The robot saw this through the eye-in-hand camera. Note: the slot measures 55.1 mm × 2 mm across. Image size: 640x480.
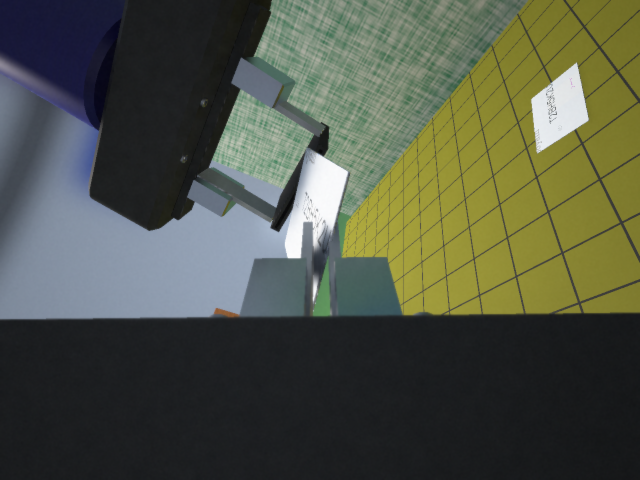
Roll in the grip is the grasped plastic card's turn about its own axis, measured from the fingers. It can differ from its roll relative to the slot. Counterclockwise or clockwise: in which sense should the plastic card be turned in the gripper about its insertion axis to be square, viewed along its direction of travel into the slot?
Counterclockwise

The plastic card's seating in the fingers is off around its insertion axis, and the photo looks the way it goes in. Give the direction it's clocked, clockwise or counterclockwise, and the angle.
clockwise, 15°

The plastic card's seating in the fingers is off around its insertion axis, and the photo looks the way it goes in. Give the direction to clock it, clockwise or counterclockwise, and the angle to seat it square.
counterclockwise, 15°

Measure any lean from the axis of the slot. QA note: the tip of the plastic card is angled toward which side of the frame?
Left

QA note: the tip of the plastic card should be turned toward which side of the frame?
Right

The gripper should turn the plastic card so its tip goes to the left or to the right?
So the tip goes to the right.

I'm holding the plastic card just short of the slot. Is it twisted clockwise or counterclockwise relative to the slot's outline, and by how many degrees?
Counterclockwise, 15 degrees.

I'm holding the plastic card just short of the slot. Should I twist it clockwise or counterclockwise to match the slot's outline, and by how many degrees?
Clockwise, 15 degrees.

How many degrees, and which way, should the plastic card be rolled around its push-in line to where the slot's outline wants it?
15° clockwise.

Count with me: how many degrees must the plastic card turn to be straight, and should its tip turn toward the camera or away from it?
16 degrees, toward the camera.

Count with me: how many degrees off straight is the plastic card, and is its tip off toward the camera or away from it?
16 degrees, away from the camera.

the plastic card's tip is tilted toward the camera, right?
no
